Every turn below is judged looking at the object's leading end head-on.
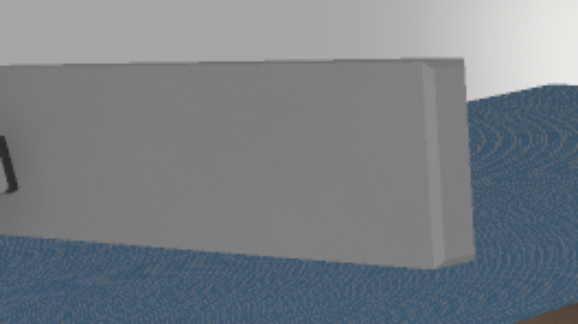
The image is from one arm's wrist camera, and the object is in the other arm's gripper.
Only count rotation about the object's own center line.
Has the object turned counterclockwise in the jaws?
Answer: No

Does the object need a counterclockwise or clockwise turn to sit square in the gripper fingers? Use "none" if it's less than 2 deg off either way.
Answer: Counterclockwise

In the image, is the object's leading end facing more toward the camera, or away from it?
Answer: Toward
